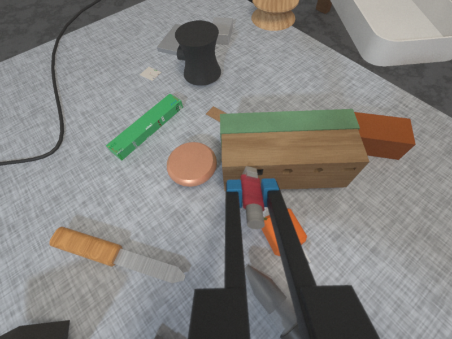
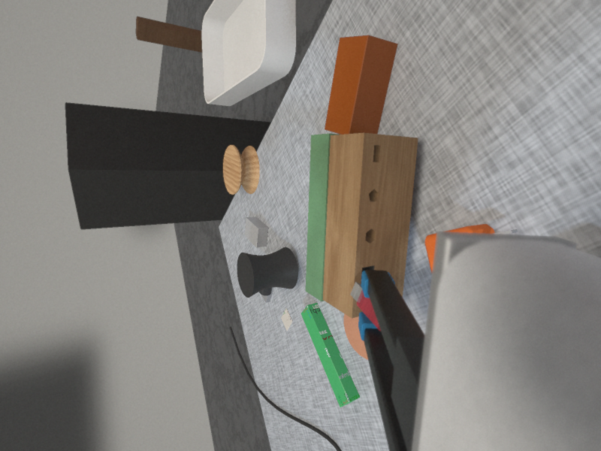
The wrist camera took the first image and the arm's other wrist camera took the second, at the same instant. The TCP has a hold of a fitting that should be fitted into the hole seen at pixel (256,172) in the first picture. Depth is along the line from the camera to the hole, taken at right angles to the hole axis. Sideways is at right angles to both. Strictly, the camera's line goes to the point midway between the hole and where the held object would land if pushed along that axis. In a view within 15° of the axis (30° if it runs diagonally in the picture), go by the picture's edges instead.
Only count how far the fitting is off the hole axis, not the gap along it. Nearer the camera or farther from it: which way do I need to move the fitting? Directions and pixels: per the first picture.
Farther from it.

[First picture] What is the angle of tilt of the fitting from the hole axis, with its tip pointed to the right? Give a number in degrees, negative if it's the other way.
-2

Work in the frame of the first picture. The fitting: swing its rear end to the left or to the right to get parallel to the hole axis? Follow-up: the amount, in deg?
2° left

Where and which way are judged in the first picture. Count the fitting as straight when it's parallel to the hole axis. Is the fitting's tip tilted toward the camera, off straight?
No.

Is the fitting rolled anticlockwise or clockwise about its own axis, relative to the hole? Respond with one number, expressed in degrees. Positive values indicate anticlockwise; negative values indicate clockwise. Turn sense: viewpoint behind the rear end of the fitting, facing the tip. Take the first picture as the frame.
-21

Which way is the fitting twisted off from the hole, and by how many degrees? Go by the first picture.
Clockwise, 21°
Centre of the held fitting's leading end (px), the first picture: [249, 170]
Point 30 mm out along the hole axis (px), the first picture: [259, 207]
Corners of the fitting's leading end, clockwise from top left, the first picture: [246, 165], [256, 168], [252, 175], [242, 173]
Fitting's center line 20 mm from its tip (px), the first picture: [251, 189]
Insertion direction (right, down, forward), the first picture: [-0.02, -0.87, 0.49]
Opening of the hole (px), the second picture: [367, 274]
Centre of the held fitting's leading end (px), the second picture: [358, 289]
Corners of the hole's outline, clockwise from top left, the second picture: [362, 268], [373, 266], [372, 280], [361, 282]
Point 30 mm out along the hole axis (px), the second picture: [404, 290]
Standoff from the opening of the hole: 5 mm
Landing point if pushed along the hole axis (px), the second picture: [353, 287]
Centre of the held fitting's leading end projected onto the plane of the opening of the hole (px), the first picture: [248, 165]

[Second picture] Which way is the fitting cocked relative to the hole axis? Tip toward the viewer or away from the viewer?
Away
